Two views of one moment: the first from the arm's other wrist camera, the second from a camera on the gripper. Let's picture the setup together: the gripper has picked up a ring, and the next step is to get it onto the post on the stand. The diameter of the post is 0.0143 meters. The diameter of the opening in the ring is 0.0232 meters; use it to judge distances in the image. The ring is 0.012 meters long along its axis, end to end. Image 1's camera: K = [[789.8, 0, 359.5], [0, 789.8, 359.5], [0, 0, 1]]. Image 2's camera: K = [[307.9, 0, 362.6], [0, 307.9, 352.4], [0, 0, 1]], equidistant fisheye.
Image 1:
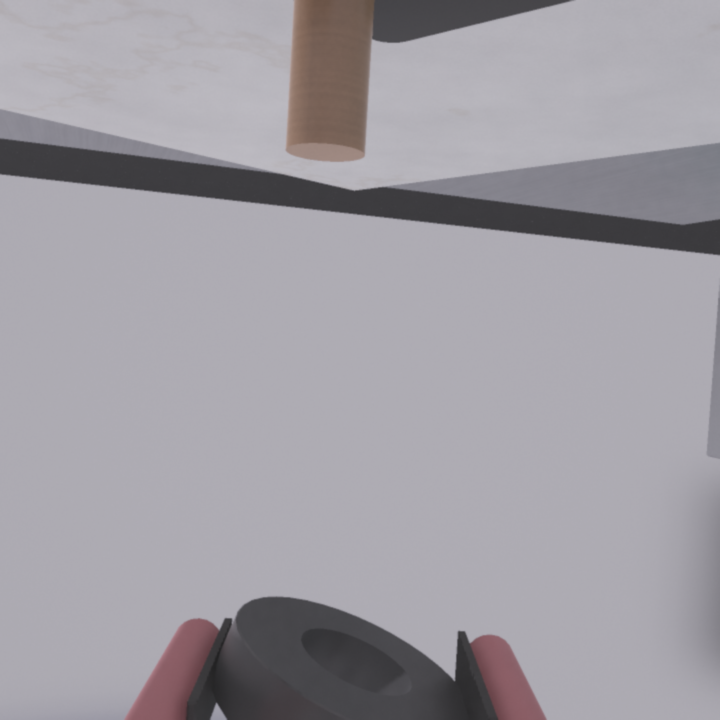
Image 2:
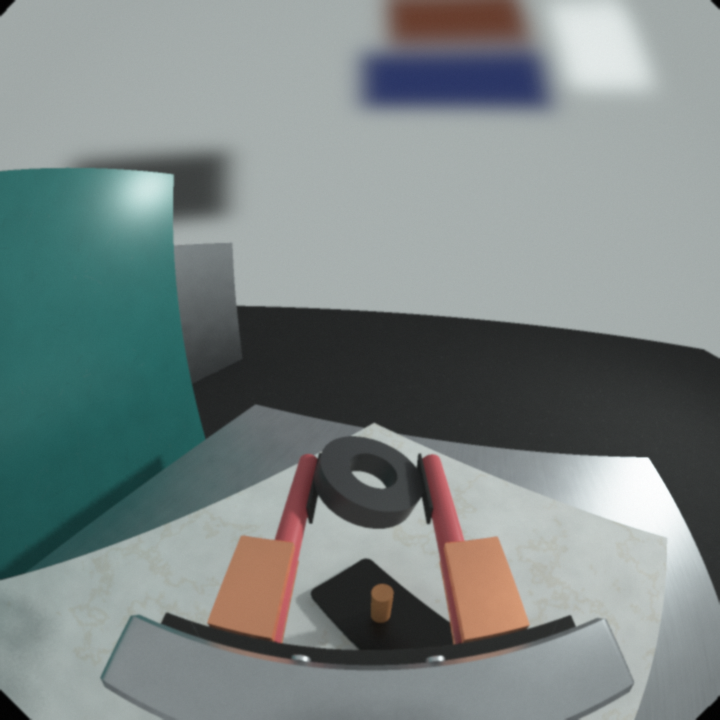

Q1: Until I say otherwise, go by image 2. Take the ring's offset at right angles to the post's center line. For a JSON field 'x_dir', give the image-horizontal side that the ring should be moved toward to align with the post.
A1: right
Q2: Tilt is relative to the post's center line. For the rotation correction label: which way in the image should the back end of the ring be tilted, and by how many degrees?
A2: Left, 20°
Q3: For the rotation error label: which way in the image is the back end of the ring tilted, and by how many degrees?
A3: Right, 20°
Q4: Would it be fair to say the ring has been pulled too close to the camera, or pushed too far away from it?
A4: pushed
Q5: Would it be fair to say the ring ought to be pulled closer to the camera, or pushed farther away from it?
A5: pulled
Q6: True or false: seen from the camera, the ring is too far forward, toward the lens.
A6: False
